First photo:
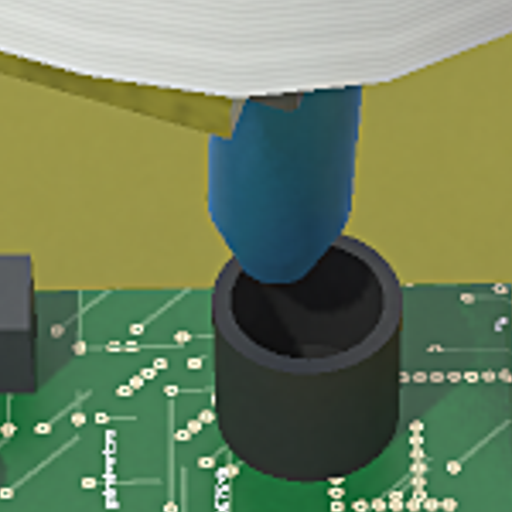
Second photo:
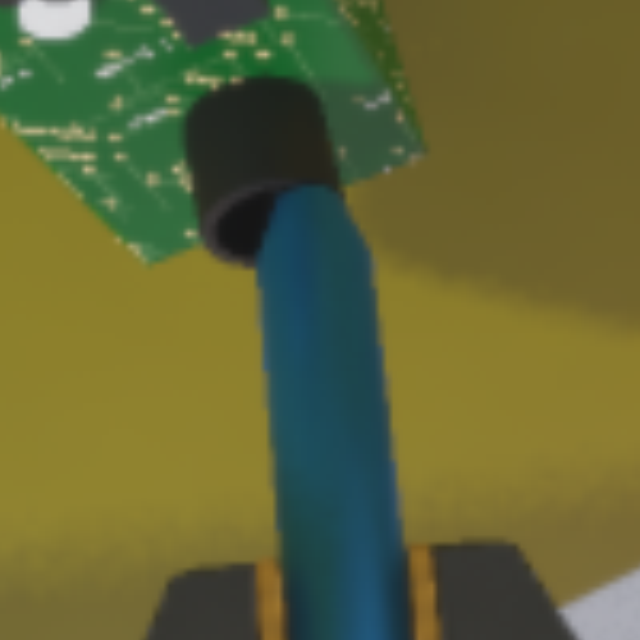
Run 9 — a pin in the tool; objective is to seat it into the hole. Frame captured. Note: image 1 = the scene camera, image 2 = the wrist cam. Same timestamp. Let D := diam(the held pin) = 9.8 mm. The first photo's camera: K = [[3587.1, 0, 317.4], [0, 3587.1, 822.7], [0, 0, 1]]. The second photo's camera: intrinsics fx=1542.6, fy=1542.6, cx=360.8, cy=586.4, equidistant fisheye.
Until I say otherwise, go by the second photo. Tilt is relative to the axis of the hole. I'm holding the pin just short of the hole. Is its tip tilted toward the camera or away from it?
Toward the camera.

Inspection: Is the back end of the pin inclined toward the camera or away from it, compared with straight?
The back end is inclined 4° away from the camera.

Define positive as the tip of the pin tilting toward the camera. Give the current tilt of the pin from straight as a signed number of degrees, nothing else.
4

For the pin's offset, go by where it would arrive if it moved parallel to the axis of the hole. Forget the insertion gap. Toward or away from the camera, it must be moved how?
Away from the camera

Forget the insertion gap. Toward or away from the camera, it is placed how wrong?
Too much toward the camera

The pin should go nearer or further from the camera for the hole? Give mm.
Further, 3 mm.

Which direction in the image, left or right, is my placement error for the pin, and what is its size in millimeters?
Right, 3 mm

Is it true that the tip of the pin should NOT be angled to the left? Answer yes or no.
no

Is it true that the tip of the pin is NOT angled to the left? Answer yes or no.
yes
